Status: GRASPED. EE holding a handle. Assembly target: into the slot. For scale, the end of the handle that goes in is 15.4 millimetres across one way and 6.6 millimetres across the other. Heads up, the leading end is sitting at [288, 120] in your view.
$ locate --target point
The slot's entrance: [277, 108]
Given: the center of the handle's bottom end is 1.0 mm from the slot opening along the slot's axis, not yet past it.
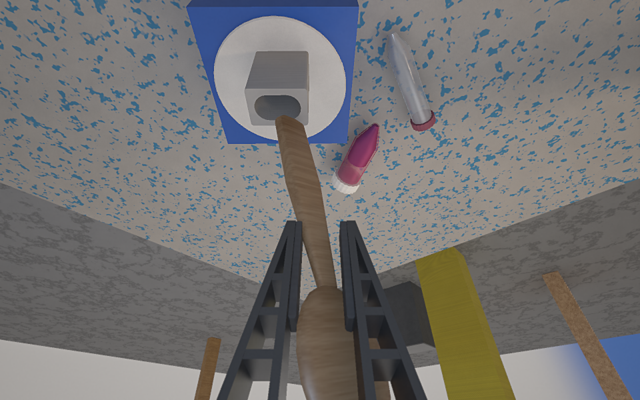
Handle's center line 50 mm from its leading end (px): [305, 193]
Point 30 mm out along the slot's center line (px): [271, 148]
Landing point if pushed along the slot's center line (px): [288, 119]
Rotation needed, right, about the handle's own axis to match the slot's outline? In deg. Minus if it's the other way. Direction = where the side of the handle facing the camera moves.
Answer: -32
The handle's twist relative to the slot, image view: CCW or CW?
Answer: CW
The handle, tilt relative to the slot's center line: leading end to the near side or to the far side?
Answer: Far side
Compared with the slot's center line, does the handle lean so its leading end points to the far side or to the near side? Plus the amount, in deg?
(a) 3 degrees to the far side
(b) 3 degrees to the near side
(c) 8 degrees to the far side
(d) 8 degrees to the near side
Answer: a
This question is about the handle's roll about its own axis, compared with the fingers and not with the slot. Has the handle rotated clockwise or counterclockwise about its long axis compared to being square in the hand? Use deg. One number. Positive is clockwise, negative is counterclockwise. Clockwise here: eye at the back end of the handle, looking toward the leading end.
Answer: 32
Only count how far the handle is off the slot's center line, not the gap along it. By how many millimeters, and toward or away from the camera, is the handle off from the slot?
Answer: 5 mm away from the camera.
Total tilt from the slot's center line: 11 degrees
